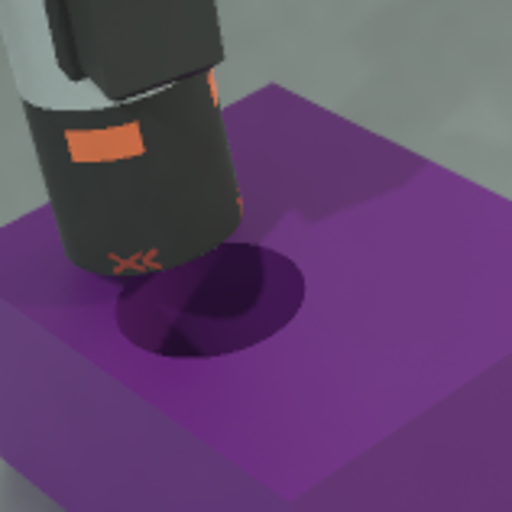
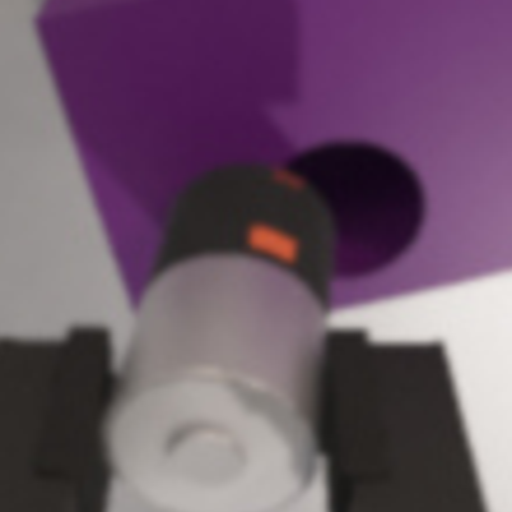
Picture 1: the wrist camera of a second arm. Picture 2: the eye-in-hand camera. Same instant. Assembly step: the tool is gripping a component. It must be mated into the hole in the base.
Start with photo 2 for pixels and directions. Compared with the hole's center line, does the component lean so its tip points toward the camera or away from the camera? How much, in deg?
0°
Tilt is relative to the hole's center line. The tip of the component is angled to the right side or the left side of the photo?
It is angled to the right side.
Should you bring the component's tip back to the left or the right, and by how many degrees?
The left, 6°
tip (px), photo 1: (153, 228)
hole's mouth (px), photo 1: (210, 298)
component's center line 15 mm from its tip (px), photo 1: (129, 135)
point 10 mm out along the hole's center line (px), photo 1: (198, 238)
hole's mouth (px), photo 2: (344, 212)
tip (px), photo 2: (250, 233)
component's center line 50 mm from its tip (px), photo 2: (208, 454)
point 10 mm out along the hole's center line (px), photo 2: (349, 245)
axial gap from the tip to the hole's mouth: 4 mm
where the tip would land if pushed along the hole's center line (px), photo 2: (250, 220)
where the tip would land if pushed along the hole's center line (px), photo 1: (158, 251)
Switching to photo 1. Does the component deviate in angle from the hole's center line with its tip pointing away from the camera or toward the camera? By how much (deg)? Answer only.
toward, 5°
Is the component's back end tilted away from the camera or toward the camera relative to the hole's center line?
away
